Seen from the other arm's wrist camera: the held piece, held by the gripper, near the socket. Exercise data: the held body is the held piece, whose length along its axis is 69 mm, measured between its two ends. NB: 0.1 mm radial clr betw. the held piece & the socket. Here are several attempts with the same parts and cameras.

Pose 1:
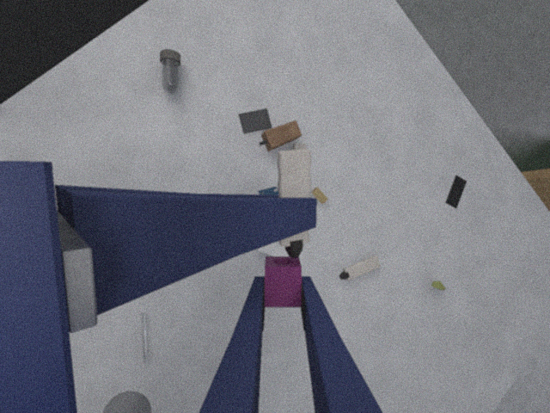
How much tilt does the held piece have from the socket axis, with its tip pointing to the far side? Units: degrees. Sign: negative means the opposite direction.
13
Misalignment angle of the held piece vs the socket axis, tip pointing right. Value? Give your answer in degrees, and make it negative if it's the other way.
1
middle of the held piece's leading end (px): (294, 255)
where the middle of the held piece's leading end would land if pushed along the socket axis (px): (294, 257)

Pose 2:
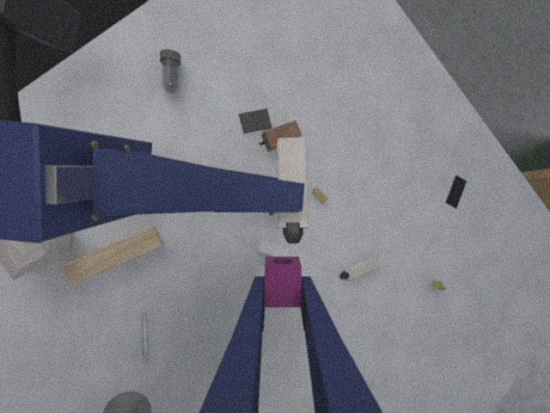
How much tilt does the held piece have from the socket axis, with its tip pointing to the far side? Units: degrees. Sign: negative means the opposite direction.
-17
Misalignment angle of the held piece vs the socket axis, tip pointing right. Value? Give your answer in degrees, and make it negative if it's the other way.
1
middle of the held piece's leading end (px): (293, 243)
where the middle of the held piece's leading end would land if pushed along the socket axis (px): (293, 261)

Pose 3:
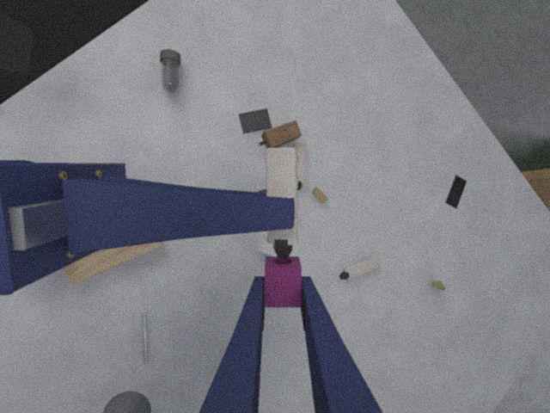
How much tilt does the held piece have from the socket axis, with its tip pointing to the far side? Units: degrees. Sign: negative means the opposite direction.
1
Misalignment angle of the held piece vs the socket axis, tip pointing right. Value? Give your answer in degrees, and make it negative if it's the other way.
1
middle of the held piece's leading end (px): (282, 257)
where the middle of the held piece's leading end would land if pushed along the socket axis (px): (282, 260)

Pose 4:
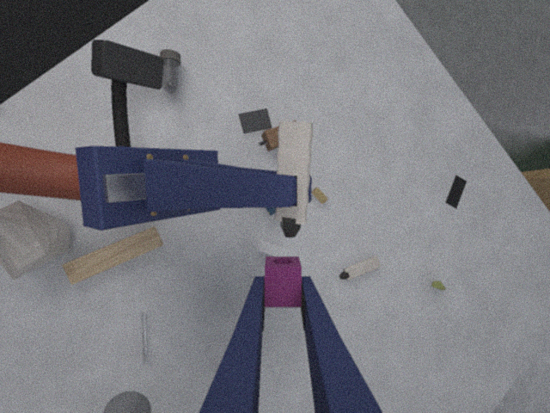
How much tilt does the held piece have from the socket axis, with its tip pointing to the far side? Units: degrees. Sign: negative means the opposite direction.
6
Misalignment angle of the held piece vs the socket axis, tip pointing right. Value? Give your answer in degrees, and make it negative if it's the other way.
-3
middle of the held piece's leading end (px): (289, 236)
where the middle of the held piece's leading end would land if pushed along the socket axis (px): (289, 261)

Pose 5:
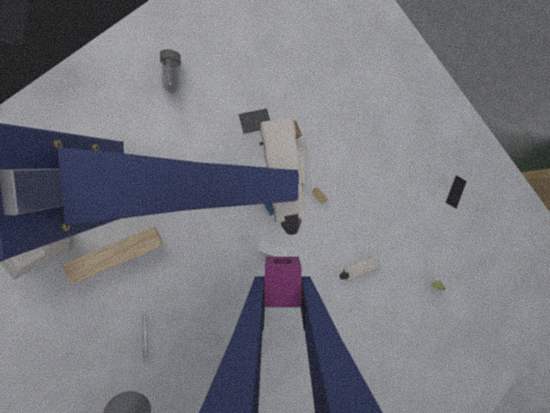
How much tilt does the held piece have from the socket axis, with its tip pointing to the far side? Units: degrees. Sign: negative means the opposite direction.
6
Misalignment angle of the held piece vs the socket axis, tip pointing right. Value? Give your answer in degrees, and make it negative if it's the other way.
8
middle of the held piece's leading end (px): (292, 233)
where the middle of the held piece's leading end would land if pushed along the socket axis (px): (292, 261)

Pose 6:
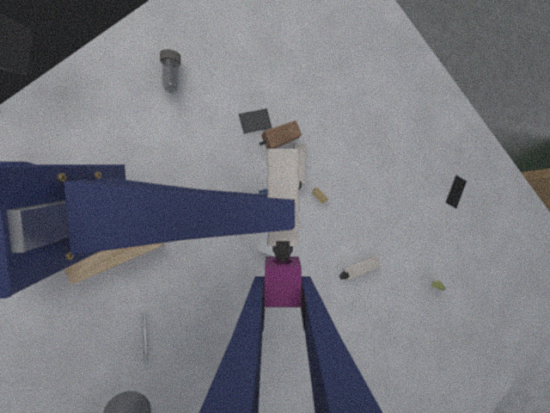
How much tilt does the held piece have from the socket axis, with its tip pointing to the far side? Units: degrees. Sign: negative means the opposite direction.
0
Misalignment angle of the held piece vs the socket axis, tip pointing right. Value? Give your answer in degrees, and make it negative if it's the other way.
0
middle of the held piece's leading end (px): (282, 259)
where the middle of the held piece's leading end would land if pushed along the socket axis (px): (282, 261)

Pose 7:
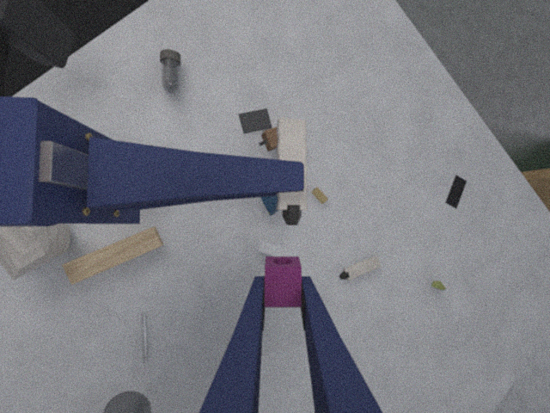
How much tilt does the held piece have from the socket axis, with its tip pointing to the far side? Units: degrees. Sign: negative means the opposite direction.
-11
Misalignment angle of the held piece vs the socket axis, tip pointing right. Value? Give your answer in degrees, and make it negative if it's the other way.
0
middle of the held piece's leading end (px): (292, 225)
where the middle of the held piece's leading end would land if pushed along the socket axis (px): (291, 258)
